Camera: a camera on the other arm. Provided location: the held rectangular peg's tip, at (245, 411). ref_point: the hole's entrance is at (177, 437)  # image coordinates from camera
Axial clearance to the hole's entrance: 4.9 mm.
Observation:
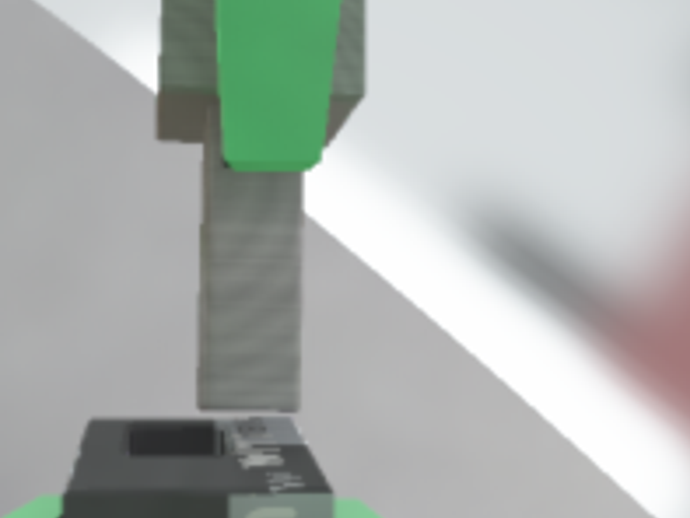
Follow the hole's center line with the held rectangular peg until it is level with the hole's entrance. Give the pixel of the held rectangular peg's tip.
(245, 440)

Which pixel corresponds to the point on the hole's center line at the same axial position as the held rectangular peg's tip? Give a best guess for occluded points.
(177, 409)

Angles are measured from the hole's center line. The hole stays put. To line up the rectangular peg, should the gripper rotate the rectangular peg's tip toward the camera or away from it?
Rotate the tip 12° away from the camera.

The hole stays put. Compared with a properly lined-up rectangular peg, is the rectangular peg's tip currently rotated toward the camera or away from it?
The tip is rotated 12° toward the camera.

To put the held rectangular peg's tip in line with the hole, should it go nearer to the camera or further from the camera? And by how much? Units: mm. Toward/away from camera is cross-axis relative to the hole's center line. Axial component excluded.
Can't tell exactly from this view: probably between 2.0 mm nearer and 9.0 mm further. I'd look again from closer, or from another side.

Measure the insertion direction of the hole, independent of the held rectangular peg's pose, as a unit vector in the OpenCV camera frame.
[-0.01, 0.97, 0.24]

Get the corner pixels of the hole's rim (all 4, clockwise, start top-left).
(130, 422), (223, 422), (231, 454), (125, 455)
